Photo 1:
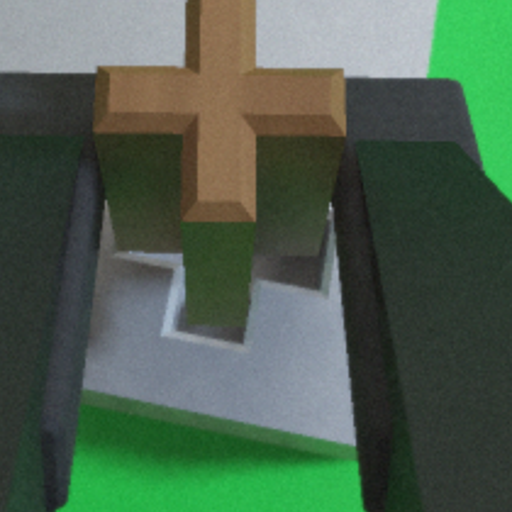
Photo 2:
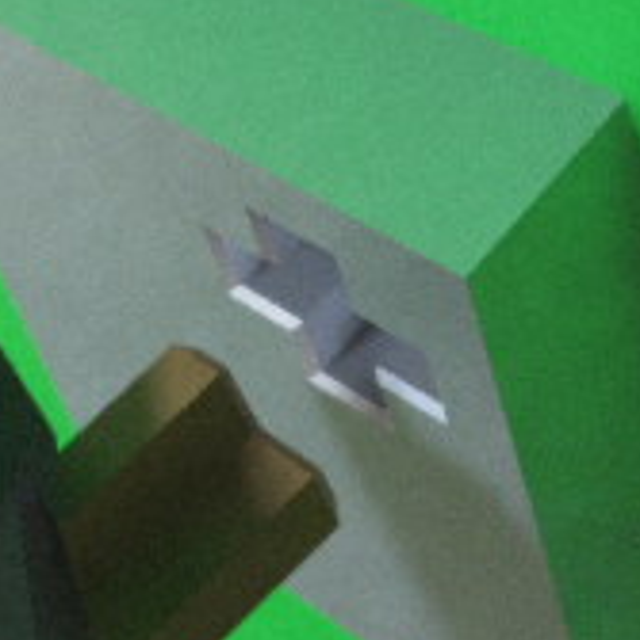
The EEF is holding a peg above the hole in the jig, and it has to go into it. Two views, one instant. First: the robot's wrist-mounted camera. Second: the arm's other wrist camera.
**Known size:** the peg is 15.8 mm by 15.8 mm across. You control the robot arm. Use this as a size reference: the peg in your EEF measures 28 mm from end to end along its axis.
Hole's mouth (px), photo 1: x=226, y=234
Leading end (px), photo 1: x=218, y=229
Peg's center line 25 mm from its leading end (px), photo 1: x=219, y=112
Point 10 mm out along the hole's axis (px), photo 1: x=228, y=207
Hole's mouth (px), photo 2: x=320, y=321
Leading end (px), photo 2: x=255, y=431
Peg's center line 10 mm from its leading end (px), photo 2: x=139, y=543
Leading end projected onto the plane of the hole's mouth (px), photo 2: x=341, y=337
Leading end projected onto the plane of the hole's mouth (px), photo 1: x=217, y=250
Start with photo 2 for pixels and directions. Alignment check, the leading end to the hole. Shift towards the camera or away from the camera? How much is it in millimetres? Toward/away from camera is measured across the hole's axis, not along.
0 mm
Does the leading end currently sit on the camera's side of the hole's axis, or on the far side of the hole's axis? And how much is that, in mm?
0 mm
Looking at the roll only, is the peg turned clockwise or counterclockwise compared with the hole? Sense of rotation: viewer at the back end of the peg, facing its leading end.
Counterclockwise
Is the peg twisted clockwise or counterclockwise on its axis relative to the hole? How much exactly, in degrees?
Counterclockwise, 10°
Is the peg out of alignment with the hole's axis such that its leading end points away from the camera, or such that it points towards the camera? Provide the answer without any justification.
Towards
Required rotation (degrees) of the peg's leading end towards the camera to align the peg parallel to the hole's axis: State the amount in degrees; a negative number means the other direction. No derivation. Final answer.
-4
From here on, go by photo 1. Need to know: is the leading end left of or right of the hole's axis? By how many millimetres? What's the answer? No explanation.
Left, 1 mm
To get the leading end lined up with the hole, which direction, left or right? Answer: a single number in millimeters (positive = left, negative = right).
-1
